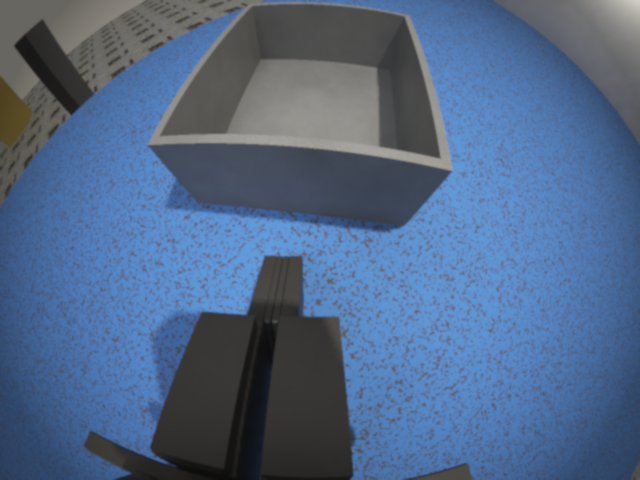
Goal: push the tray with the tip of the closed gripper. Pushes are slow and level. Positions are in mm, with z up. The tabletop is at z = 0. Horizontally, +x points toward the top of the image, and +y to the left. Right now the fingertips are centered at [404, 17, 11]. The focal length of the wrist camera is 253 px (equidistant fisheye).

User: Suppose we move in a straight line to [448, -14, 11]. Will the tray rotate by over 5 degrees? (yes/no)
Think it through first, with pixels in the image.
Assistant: The push goes from [285, 279] to [354, 185].
In the image, it goes mostly up.
The center of mass is at [313, 93]. Projected to the push's height, it's at [313, 103].
The push's line passes right of the center of mass.
Pushing up, right of the center of mass, turns it counterclockwise.
Answer: yes

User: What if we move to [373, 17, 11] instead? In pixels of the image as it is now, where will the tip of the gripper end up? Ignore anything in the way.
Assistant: [284, 353]

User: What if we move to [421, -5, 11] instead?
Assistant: [335, 239]
